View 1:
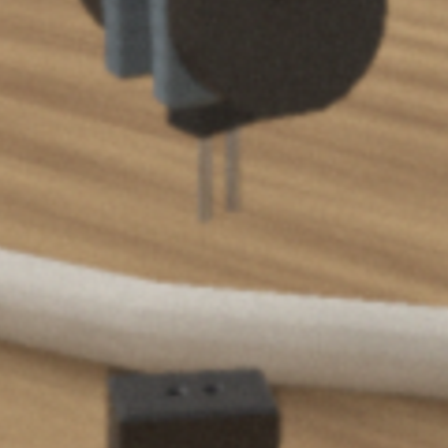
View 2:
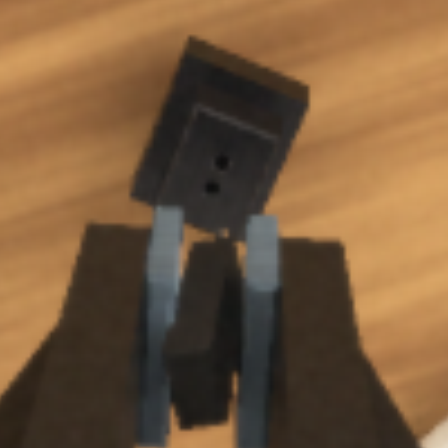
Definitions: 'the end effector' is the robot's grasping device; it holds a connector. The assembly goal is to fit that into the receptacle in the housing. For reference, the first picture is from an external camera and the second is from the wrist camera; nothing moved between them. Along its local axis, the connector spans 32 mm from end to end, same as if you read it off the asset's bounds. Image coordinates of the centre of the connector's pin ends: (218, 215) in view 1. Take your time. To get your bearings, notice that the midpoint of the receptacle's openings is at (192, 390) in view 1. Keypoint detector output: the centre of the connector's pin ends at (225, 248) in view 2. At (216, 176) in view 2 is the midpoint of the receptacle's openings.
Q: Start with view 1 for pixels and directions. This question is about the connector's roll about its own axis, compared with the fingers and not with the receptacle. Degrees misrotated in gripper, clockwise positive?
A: -15°
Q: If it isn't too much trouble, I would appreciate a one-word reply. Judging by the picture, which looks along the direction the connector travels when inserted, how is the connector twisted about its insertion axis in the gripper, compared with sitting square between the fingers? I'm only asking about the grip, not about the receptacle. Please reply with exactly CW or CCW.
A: CCW
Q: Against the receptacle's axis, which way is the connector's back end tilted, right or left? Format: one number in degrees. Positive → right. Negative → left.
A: 0
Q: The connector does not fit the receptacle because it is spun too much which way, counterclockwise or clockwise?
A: counterclockwise
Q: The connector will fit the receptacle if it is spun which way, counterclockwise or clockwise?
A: clockwise
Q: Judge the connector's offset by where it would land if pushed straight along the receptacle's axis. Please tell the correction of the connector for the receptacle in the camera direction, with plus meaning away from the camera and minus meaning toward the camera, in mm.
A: -2 mm
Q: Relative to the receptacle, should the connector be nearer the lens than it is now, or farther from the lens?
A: Nearer
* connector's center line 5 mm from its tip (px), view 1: (218, 146)
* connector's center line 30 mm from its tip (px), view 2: (197, 377)
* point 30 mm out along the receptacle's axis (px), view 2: (206, 297)
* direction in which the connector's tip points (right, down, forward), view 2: [0.04, -0.46, 0.89]
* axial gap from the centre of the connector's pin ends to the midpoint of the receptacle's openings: 12 mm
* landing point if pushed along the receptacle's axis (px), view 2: (228, 204)
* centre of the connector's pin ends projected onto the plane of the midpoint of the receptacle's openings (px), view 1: (218, 378)
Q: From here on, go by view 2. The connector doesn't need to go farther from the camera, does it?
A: No, it doesn't.
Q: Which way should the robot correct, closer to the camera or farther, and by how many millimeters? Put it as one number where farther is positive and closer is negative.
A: -3 mm
